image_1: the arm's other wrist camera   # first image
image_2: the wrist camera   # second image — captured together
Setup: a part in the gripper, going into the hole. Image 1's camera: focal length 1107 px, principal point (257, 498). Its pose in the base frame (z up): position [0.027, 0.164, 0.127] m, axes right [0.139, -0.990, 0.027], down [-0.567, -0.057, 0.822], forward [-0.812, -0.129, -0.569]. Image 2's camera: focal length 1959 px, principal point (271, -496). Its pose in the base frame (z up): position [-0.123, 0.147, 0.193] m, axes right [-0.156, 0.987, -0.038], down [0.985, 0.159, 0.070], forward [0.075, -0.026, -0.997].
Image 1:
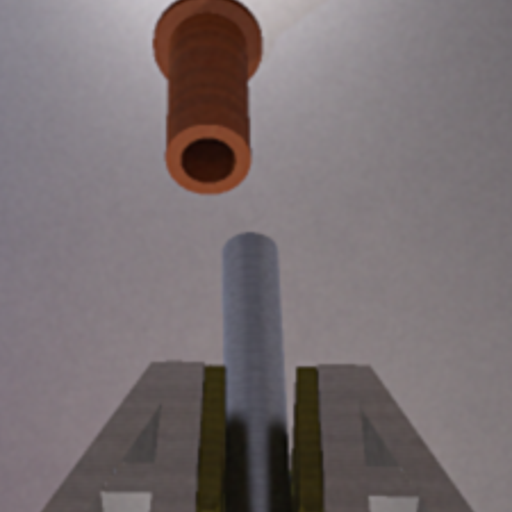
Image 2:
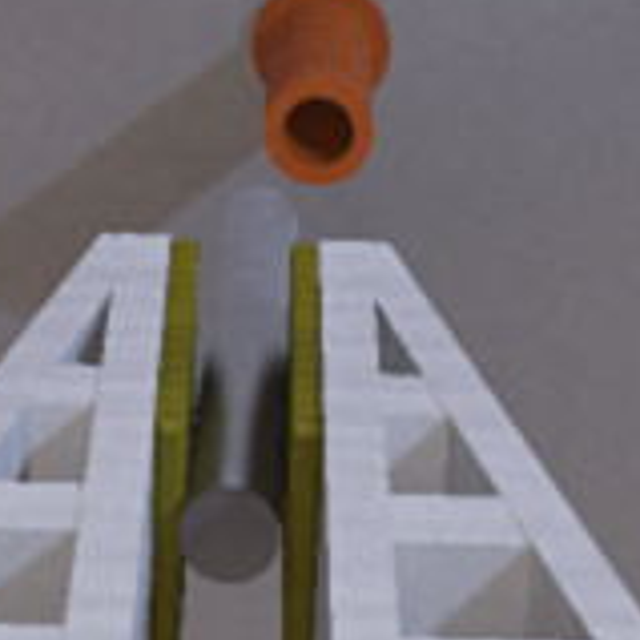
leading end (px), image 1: (250, 254)
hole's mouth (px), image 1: (208, 160)
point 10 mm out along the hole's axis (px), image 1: (208, 220)
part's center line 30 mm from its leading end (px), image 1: (257, 485)
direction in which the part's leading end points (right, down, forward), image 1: [-0.03, -0.82, 0.57]
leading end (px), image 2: (260, 222)
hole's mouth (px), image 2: (318, 132)
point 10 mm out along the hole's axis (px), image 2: (316, 178)
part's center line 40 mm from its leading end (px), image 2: (231, 511)
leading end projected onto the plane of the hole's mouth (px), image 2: (268, 141)
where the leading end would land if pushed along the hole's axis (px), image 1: (246, 153)

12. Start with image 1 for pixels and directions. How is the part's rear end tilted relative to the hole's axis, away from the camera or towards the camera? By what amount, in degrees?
0.0°

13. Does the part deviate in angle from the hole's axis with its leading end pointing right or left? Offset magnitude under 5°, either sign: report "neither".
neither

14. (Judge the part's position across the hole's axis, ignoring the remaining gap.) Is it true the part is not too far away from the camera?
Yes

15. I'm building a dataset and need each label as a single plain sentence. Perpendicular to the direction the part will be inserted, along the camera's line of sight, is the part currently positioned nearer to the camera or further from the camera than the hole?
It is positioned nearer to the camera.

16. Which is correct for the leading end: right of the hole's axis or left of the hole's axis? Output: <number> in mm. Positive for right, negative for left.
4.4
